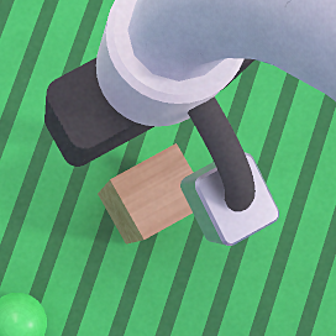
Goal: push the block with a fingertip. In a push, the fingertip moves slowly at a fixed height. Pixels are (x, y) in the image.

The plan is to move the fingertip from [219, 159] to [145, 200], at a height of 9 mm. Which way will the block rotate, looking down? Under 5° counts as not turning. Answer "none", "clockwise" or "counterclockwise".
none

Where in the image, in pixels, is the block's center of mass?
[149, 197]

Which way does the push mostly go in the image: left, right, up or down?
left
